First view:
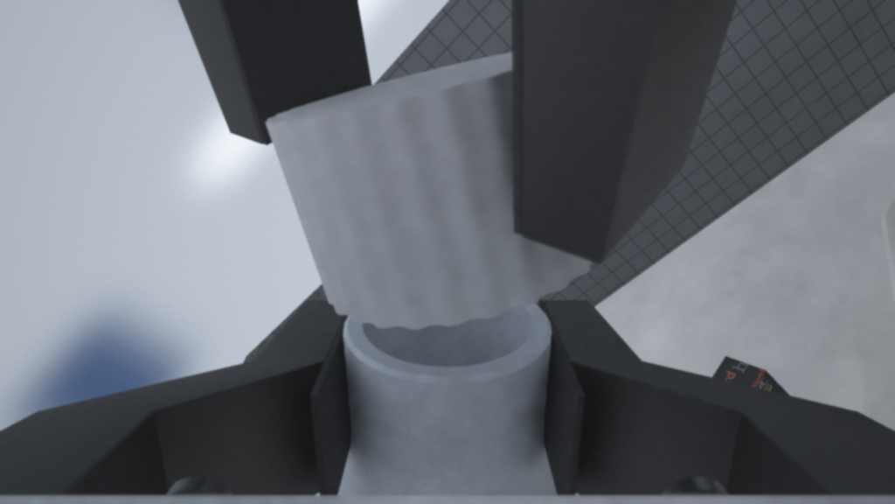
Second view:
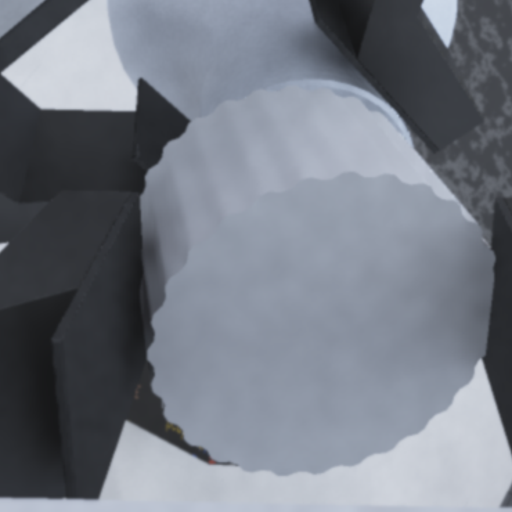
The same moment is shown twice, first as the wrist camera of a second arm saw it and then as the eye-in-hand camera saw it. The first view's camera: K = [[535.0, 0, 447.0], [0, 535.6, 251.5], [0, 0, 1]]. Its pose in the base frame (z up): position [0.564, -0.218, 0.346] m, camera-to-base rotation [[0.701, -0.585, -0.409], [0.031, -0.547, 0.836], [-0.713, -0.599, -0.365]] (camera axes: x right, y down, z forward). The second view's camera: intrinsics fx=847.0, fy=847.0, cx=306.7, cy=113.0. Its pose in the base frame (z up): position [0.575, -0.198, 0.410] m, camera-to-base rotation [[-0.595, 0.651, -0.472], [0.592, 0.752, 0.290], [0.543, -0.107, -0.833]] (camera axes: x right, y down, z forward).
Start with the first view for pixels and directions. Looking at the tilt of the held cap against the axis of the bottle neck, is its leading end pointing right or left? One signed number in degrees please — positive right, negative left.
13
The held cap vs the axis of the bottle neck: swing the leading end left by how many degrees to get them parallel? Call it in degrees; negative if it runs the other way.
13
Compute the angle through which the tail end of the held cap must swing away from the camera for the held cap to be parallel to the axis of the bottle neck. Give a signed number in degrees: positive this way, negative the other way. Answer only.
1
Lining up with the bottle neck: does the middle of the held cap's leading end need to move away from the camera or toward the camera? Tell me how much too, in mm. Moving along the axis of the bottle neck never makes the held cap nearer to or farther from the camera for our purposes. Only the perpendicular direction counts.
away, 3.9 mm
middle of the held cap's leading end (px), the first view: (463, 253)
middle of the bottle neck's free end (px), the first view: (447, 319)
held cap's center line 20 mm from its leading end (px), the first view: (428, 103)
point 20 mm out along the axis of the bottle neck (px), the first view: (447, 188)
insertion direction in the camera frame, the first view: [0.00, 0.93, 0.37]
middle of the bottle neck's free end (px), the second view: (307, 176)
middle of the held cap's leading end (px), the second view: (282, 223)
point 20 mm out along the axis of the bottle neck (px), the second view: (321, 275)
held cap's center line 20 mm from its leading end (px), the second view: (325, 319)
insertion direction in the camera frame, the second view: [-0.08, -0.53, 0.84]
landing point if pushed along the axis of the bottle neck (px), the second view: (277, 168)
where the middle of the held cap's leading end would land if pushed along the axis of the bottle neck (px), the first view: (462, 332)
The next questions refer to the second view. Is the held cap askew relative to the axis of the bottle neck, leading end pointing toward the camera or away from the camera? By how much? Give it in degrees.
away, 7°
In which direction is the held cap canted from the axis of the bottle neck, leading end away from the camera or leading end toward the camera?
away
